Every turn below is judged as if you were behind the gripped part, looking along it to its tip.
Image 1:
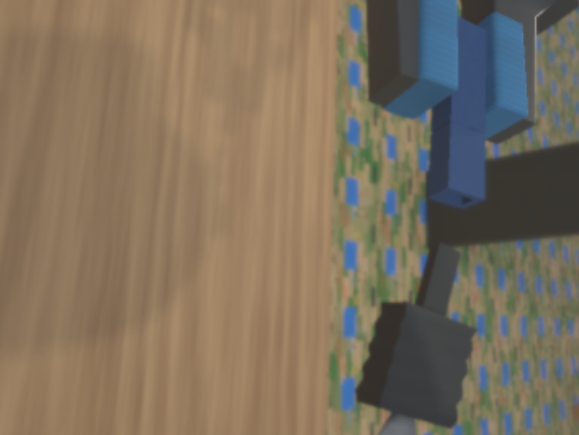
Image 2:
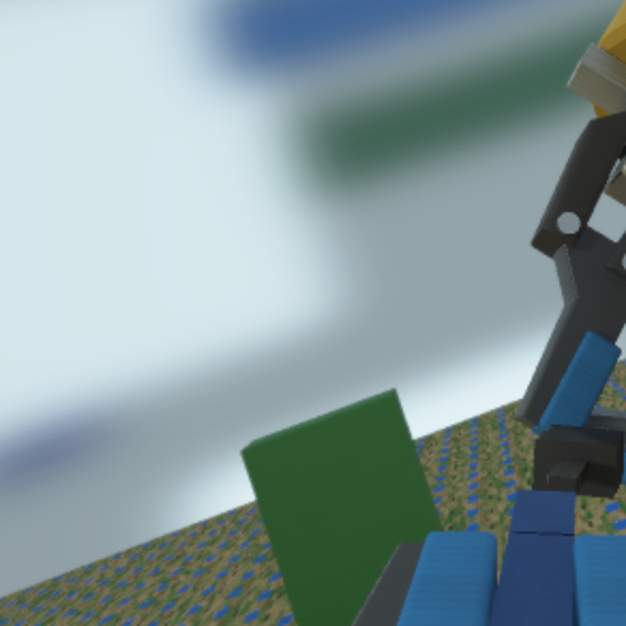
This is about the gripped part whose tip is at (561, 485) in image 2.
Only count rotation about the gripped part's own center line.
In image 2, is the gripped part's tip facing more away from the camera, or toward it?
Toward

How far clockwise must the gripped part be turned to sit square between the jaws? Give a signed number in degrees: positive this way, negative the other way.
-29
